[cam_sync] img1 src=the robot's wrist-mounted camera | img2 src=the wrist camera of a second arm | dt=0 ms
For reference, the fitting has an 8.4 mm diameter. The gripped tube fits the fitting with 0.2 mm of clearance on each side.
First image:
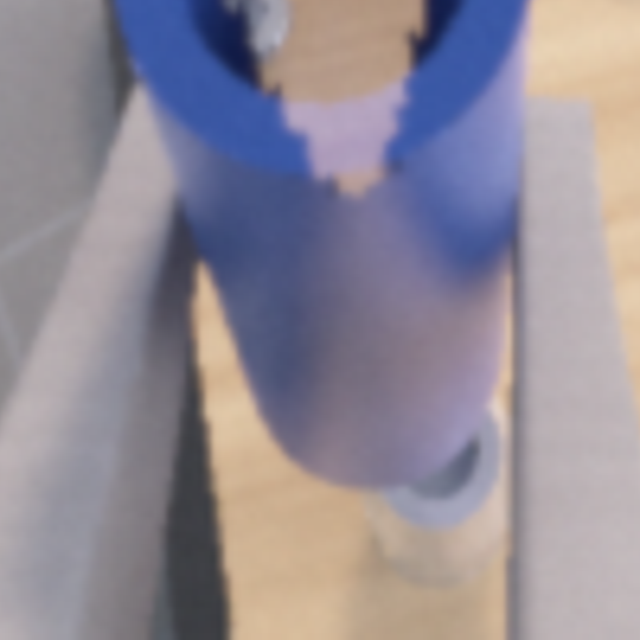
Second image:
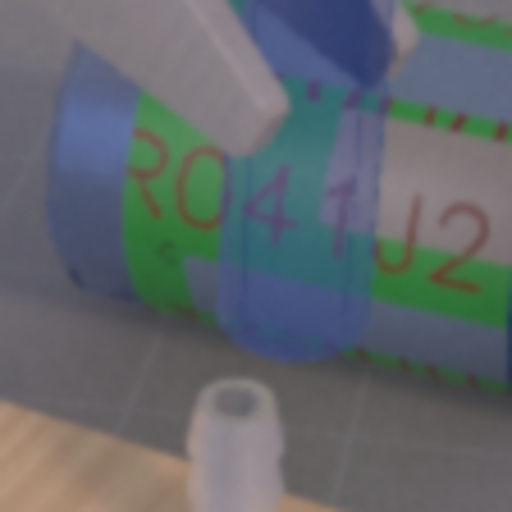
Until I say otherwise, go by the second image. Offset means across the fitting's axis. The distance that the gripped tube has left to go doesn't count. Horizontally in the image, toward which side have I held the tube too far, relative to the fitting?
The right.

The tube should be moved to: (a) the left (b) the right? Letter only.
a
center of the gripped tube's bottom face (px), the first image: [374, 338]
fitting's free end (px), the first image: [437, 450]
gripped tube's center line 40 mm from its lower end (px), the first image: [341, 71]
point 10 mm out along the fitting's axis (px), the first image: [435, 419]
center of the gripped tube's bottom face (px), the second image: [293, 318]
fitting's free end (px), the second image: [236, 401]
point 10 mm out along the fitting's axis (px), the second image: [237, 305]
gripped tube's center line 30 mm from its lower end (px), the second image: [312, 4]
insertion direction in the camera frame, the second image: [-0.11, 0.83, 0.55]
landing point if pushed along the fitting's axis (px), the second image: [290, 402]
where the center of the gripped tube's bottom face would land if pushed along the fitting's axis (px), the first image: [379, 369]
